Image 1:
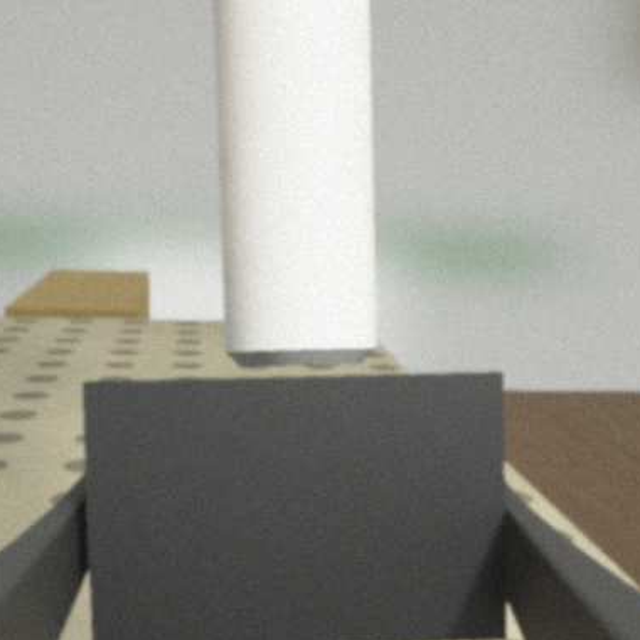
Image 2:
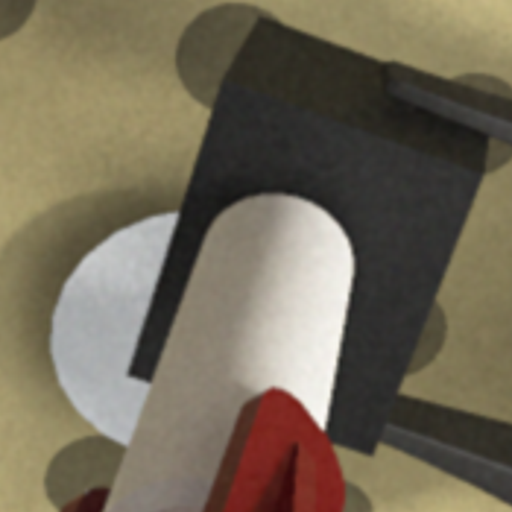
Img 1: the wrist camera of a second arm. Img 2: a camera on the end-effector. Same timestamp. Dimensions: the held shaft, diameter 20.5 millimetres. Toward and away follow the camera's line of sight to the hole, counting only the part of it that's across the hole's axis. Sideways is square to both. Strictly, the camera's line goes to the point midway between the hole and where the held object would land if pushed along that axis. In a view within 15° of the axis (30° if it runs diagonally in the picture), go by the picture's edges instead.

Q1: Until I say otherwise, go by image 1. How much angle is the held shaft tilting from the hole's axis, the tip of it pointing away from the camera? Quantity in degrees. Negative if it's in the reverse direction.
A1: 2

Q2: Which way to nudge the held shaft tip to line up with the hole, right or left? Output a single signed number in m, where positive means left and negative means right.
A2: 0.002

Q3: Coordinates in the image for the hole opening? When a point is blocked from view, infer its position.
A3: (287, 382)

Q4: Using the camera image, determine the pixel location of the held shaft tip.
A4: (300, 365)

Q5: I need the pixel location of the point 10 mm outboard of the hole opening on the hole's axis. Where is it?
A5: (285, 308)

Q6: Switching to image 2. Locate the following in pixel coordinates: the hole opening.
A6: (279, 263)

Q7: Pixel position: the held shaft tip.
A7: (279, 257)

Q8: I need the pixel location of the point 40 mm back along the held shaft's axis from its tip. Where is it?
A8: (240, 398)

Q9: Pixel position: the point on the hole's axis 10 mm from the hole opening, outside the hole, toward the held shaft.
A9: (268, 293)

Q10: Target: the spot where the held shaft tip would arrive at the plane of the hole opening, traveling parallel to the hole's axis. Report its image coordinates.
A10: (281, 250)

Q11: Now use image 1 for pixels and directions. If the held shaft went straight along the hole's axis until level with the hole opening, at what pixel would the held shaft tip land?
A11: (301, 381)

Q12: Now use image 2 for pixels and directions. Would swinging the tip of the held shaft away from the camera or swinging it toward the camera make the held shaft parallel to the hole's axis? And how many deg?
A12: 0°

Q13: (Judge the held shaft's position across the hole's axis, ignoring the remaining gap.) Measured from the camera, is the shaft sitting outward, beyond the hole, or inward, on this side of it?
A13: Inward

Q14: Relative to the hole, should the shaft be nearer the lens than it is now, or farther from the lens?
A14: Farther
